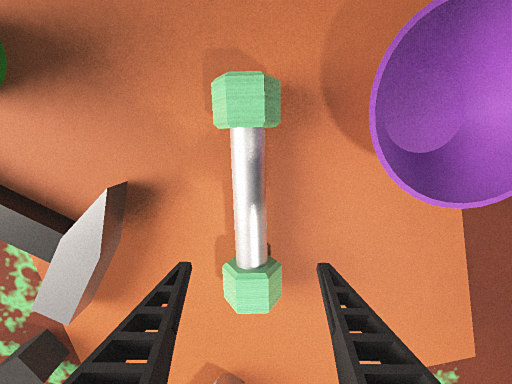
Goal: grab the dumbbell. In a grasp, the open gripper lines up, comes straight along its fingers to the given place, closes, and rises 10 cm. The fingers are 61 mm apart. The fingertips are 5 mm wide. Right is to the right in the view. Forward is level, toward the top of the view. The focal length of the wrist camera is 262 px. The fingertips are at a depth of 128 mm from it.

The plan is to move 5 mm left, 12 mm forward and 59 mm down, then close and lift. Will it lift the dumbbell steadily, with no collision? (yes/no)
no

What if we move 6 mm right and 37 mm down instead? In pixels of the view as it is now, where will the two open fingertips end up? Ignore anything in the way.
(214, 236) and (312, 237)

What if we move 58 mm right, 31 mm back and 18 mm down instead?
(302, 298) and (406, 298)

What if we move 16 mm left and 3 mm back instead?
(159, 270) and (283, 271)

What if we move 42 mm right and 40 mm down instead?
(273, 234) and (368, 235)

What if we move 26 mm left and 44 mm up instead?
(79, 331) and (268, 333)

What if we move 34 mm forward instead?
(188, 197) and (320, 199)

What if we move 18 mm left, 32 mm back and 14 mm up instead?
(148, 342) and (280, 343)
